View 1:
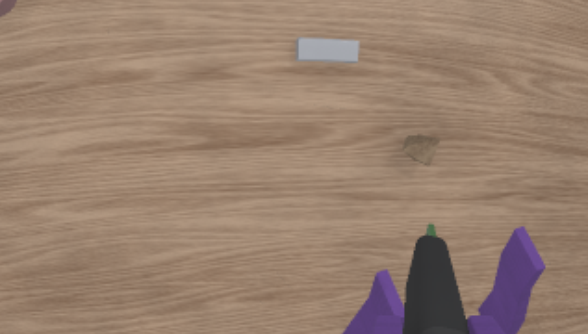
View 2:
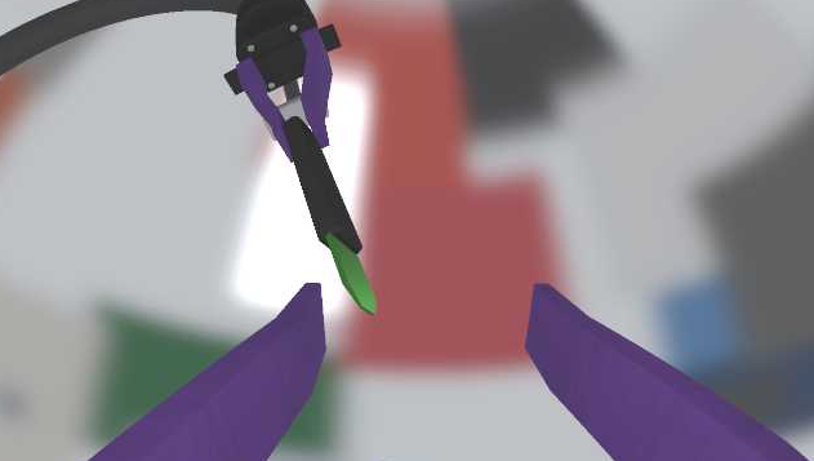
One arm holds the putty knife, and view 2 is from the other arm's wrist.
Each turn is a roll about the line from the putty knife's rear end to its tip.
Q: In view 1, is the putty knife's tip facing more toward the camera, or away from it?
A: away

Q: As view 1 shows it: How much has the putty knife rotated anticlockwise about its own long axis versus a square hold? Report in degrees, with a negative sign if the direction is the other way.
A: -11.8
